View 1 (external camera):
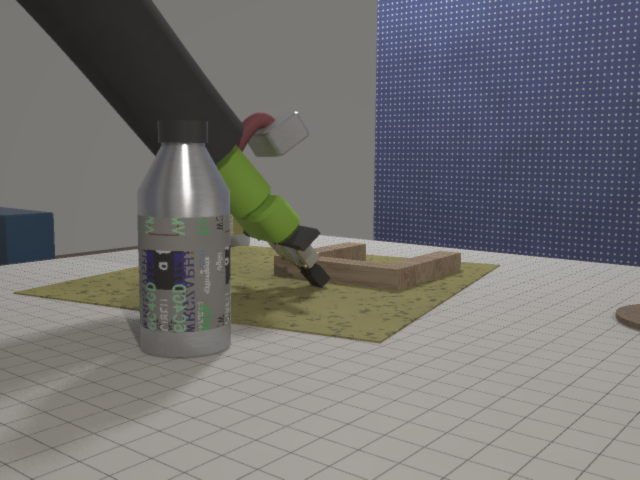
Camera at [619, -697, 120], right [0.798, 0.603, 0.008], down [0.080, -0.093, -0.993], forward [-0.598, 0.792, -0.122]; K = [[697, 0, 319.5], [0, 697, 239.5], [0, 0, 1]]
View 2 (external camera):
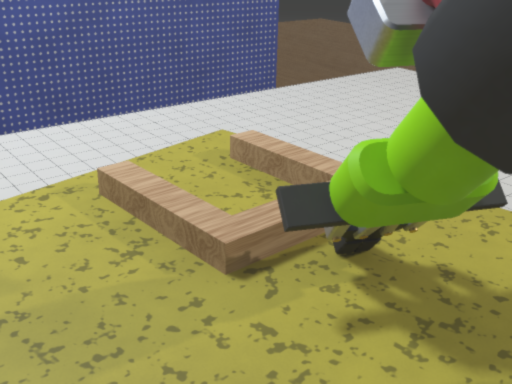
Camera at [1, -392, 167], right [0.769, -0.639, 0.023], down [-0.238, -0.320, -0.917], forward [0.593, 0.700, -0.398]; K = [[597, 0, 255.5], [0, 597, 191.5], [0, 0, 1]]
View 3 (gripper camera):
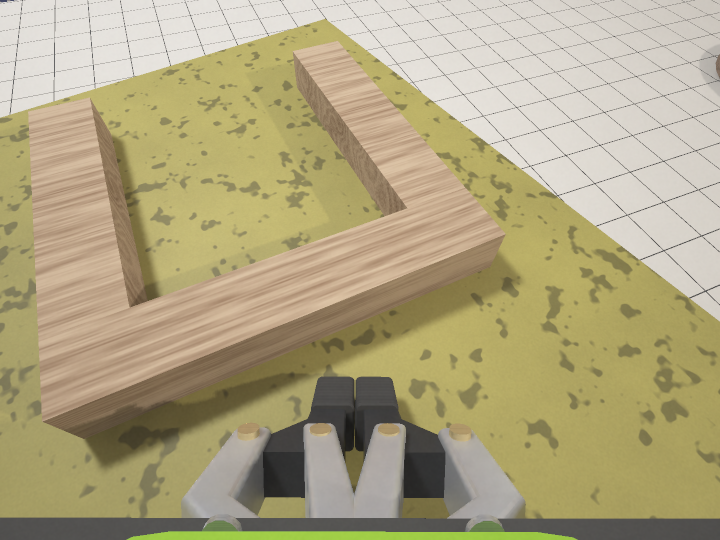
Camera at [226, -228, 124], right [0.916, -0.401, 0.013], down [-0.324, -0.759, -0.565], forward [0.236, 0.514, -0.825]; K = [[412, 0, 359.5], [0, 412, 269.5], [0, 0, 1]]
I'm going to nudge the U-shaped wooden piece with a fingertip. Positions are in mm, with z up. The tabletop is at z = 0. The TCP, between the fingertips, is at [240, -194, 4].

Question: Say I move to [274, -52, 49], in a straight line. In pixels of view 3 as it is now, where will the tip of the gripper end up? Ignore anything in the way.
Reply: [292, 0]

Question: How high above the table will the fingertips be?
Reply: 49 mm

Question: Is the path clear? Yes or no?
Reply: No

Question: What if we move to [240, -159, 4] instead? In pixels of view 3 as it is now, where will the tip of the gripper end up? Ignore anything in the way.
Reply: [313, 300]
